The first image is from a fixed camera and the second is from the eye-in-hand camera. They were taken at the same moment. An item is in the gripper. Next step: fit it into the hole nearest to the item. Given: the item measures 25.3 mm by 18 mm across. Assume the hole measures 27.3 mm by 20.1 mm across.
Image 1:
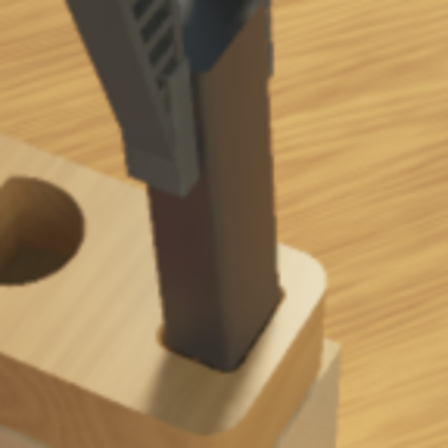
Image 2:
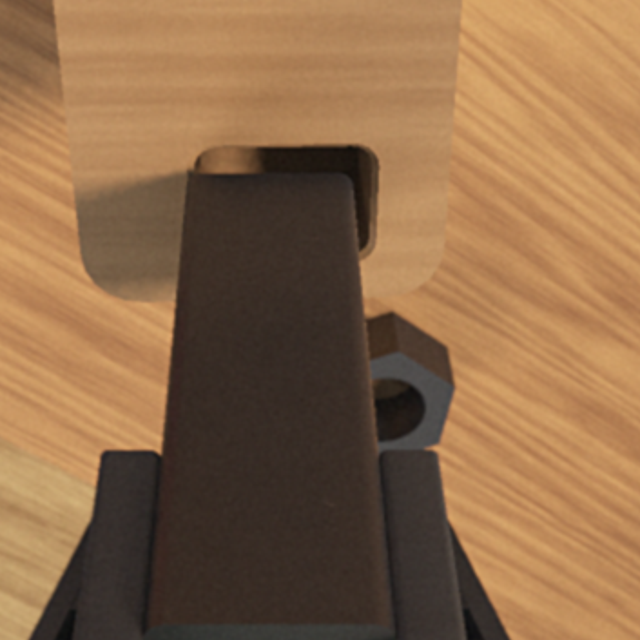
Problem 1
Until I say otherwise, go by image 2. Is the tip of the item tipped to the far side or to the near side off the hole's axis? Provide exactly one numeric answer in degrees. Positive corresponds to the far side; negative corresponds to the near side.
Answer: 2.2
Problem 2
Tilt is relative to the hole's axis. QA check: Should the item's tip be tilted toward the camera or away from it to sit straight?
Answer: The tip should be tilted 2.2° toward the camera.
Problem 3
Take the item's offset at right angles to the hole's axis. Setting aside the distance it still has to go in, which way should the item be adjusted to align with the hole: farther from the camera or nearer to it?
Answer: Nearer
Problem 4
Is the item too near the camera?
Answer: No
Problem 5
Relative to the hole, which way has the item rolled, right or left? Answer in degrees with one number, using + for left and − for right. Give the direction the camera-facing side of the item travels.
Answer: -0.6
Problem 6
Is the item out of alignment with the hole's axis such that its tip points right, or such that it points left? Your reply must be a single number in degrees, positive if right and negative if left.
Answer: 1.2
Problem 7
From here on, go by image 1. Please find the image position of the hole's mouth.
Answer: (221, 315)
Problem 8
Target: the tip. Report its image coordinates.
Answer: (223, 318)
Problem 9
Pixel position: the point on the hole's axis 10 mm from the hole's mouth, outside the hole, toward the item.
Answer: (220, 287)
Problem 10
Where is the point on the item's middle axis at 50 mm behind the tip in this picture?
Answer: (210, 170)
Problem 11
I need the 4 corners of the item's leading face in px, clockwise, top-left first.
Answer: (215, 267), (284, 293), (231, 372), (161, 344)
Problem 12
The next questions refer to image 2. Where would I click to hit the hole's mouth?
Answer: (283, 206)
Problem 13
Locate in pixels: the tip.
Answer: (269, 224)
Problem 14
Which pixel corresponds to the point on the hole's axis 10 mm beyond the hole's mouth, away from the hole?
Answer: (285, 242)
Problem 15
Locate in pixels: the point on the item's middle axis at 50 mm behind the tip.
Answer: (269, 426)
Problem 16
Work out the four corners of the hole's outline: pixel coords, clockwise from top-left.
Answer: (192, 151), (373, 148), (369, 258), (198, 261)
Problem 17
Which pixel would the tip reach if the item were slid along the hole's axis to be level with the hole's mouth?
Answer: (269, 216)
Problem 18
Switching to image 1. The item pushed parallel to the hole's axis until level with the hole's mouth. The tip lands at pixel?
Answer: (223, 325)
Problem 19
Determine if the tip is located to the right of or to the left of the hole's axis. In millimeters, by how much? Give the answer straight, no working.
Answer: Right, 0.5 mm
